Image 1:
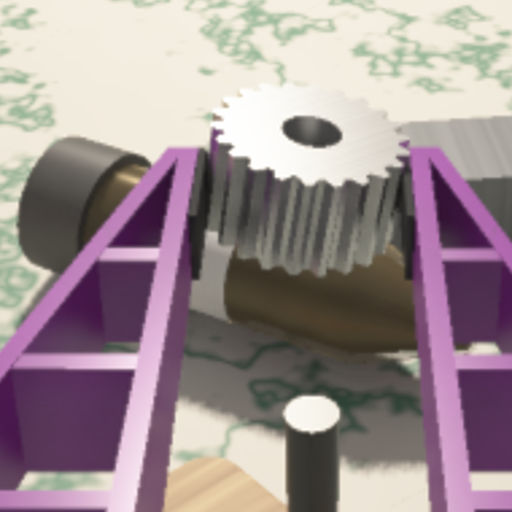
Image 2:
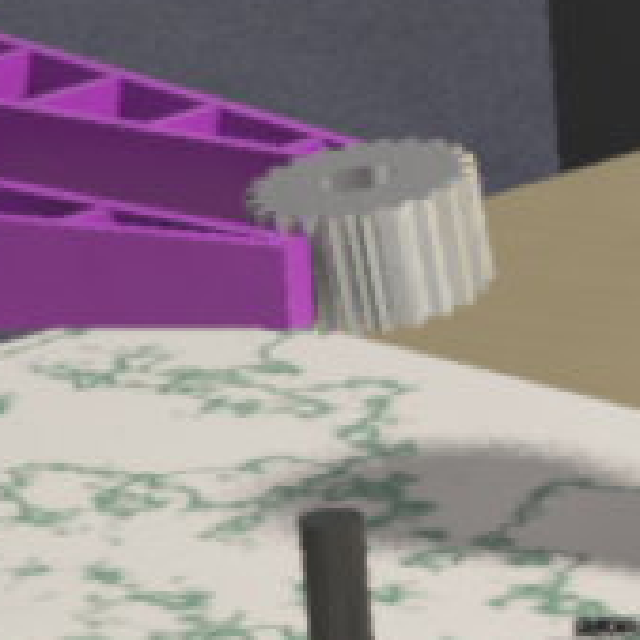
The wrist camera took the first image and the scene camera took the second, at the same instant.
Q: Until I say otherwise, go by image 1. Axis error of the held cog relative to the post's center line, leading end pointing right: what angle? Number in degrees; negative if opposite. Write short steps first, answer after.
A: Leading end at (296, 218)
10 mm back along its center line: (309, 144)
If it were straight, that would be at (295, 143)
The difference has a component of 13.7 px right
At about 9.05 px/mm, that's 13.7 / 9.05 = 1.5 mm
Its top leans asin(1.5 / 10) = 9° that way, so its leading end points left
So: -9

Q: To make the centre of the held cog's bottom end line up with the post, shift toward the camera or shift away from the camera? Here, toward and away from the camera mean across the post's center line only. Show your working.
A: Image 1: leading end at (296, 218), post at (312, 413)
Image 2: leading end at (379, 291), post at (330, 517)
Let g be the gap along the axis, d the offset away from image 1's camera, and s the offset to the right in image 1
s ≈ -1.5 mm
In image 1 it looks 22.1 mm out along the axis: 0.75 g + 0.66 d = 22.1
In image 2 it looks 21.3 mm out along the axis: 0.95 g - 0.19 d - 0.24 s = 21.3
Solving: g = 23.4 mm, d = 6.9 mm
So: Toward
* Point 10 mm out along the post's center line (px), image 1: (311, 347)
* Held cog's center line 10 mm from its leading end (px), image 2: (361, 194)
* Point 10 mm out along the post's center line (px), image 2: (322, 419)
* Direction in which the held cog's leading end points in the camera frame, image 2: [0.20, 0.94, 0.29]
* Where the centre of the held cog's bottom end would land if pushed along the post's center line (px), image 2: (397, 522)
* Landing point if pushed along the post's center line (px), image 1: (299, 376)
